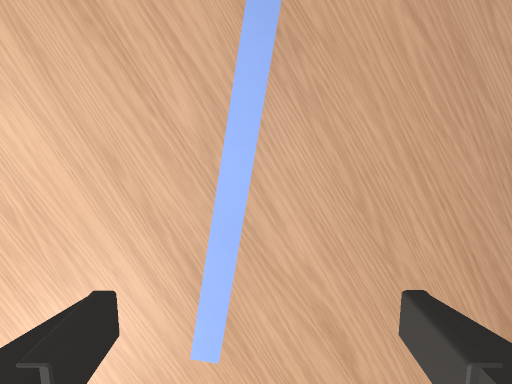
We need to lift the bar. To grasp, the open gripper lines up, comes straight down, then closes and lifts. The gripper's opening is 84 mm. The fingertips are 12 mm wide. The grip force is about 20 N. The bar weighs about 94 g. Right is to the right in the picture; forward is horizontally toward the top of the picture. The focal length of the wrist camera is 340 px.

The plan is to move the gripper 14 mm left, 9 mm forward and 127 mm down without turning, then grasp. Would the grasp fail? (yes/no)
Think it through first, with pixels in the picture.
Open fingertips: [173, 200] and [300, 200]
Their height above the table: 3 mm
Way in: clear.
The fingers overlap it by 22 mm from their tips.
Width at the pads: 20 mm
Once gripped, the pads press on it head-on.
Weight: about 94 g
Center of mass: [233, 192], 7 mm horizontally from the middle of where it's gripped
The pads can hold that.
Answer: no

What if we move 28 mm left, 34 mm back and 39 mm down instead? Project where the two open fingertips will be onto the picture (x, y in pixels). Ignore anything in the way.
[96, 337] and [290, 337]

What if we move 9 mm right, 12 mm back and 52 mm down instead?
[185, 277] and [369, 277]
